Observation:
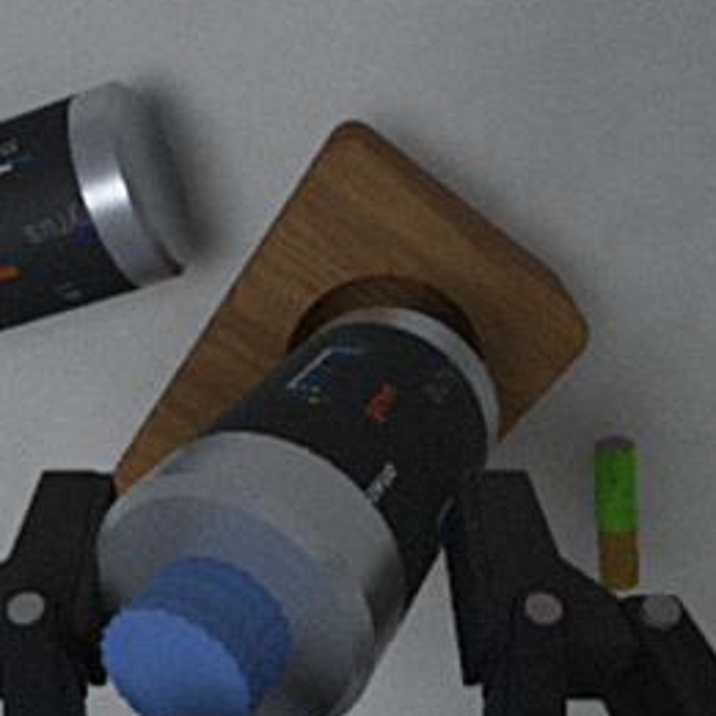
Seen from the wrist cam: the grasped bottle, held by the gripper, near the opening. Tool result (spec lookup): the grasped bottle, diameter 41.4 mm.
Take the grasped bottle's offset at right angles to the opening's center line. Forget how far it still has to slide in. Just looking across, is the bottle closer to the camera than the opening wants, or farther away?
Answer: closer

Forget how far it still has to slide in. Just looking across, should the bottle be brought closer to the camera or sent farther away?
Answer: farther away

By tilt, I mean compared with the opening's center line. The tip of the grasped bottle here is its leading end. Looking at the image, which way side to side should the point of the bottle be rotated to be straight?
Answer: Left

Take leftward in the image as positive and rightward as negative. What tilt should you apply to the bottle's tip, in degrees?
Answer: 19°

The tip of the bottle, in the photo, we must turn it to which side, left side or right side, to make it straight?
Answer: left

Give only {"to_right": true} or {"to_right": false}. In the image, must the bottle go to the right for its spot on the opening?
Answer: {"to_right": false}
